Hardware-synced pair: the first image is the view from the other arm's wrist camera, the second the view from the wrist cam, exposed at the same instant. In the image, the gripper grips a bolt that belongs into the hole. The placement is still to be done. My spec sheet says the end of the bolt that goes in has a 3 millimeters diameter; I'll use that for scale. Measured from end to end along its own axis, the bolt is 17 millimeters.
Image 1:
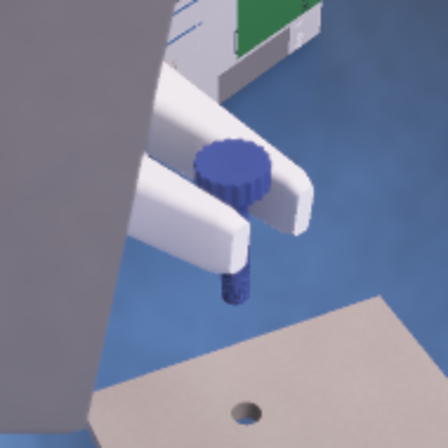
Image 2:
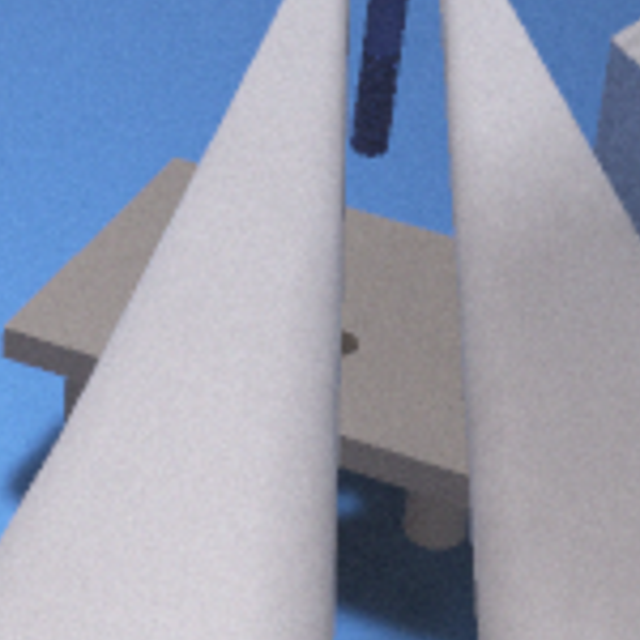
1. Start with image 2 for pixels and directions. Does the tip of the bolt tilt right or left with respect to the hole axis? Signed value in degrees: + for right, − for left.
-1
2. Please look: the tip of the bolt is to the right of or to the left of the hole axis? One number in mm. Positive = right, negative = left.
0.9
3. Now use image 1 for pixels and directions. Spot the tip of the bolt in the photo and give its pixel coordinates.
(235, 295)
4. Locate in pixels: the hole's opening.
(246, 413)
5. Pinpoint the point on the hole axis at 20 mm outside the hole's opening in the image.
(248, 285)
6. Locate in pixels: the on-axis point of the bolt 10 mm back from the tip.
(234, 221)
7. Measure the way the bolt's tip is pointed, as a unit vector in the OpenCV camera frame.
[0.02, 0.67, 0.74]
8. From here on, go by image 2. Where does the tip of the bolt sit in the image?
(368, 147)
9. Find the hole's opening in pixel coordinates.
(336, 342)
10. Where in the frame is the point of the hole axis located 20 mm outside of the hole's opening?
(358, 124)
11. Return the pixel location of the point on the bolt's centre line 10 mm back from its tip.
(384, 30)
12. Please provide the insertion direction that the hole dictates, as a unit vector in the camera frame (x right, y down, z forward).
[-0.10, 0.91, 0.41]
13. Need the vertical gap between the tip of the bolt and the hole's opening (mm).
18.6
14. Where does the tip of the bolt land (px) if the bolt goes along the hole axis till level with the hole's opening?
(347, 350)
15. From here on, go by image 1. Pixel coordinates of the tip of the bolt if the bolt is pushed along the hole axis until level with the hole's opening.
(235, 413)
